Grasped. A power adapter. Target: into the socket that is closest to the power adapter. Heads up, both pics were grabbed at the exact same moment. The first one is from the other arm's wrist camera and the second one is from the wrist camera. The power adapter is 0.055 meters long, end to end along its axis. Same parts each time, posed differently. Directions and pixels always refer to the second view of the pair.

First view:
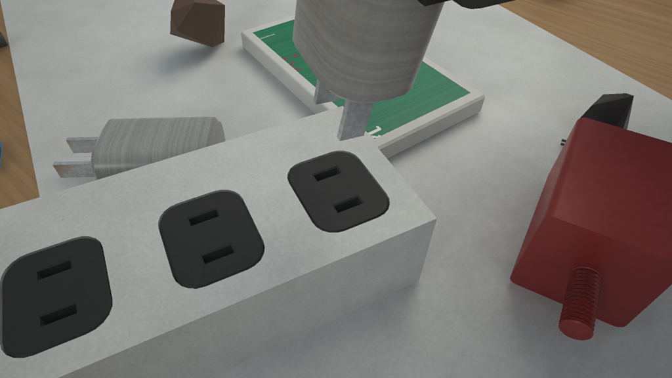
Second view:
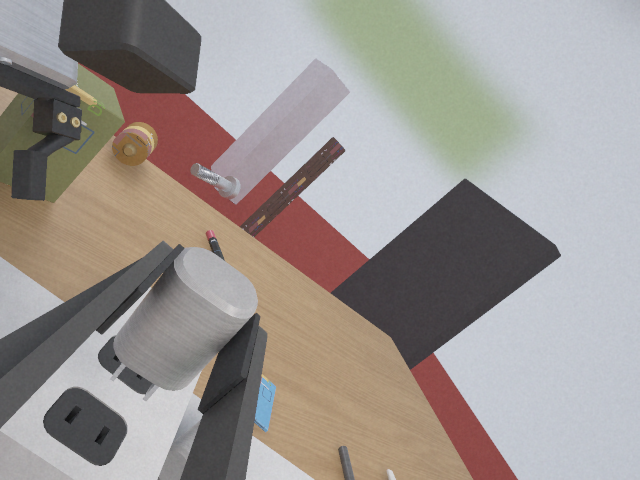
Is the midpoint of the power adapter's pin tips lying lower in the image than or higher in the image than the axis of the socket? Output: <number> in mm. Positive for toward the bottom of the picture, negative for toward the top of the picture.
0.0

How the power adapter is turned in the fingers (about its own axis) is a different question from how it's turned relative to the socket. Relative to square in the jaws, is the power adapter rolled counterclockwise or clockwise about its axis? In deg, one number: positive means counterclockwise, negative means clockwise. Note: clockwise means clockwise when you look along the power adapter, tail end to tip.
0
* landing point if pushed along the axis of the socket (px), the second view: [89, 423]
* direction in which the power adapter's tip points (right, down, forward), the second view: [-0.63, 0.69, 0.35]
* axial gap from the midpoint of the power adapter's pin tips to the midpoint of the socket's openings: 24.2 mm

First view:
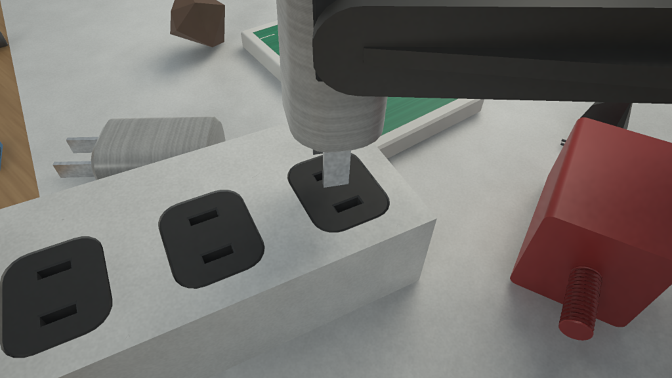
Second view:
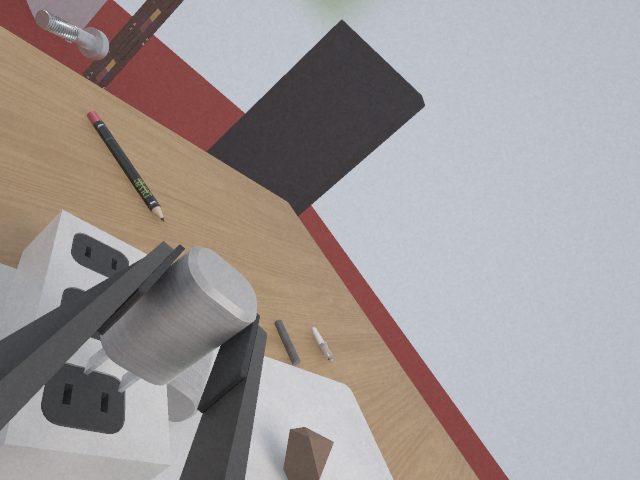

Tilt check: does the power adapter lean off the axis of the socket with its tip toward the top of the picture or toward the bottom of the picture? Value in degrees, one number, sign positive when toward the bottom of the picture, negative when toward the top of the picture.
-3

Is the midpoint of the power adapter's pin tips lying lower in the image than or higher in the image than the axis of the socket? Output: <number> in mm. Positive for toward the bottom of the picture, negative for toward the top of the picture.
-1.6

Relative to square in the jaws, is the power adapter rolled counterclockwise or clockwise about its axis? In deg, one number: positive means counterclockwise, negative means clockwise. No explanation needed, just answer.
15
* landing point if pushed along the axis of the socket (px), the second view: [87, 390]
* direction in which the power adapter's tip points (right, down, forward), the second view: [-0.78, 0.58, 0.22]
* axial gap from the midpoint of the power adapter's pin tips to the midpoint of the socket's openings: 9.0 mm
